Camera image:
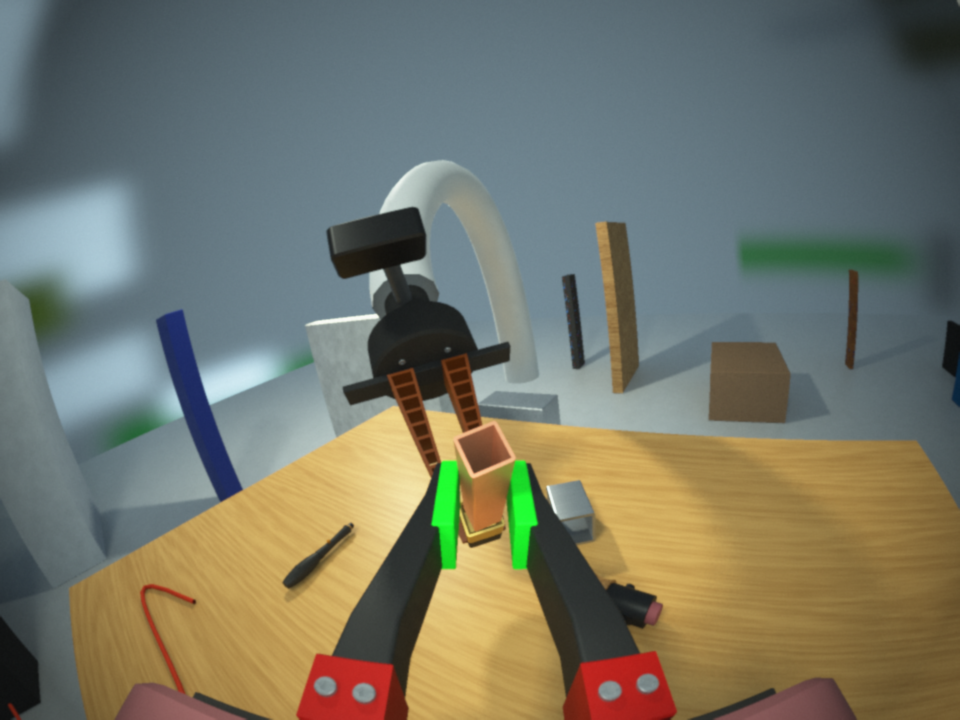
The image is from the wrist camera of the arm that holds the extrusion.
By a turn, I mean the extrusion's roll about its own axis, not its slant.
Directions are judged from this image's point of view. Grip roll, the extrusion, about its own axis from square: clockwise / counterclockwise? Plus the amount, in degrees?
Counterclockwise, 24°
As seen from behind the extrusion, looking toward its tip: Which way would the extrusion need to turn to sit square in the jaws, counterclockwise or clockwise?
Clockwise
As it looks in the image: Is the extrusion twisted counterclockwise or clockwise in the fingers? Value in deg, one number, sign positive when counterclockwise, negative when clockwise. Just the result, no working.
24
